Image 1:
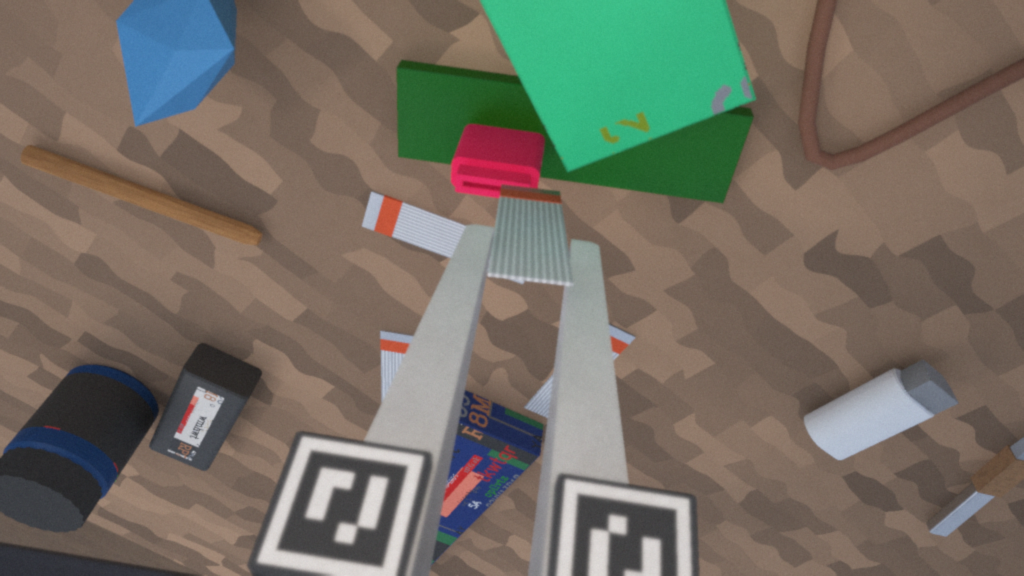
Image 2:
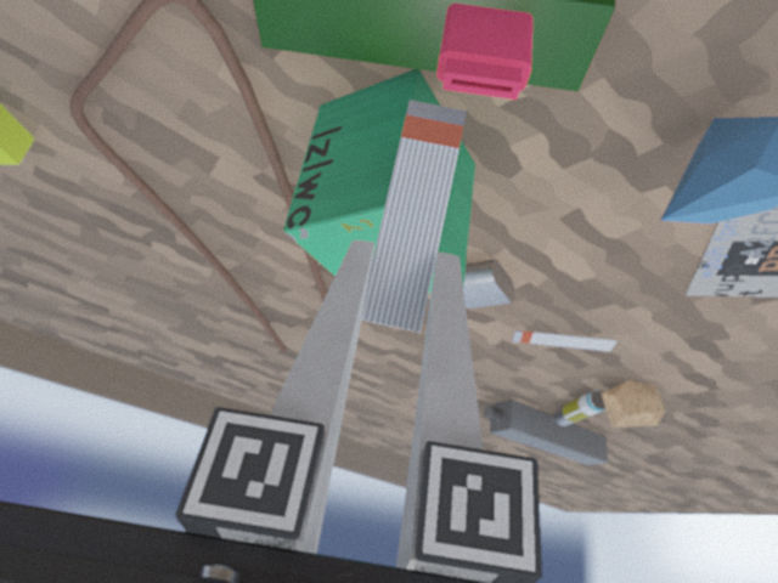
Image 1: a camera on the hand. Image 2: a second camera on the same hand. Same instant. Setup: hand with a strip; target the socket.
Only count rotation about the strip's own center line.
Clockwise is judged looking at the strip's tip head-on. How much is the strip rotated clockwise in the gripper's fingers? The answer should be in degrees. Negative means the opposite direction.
1
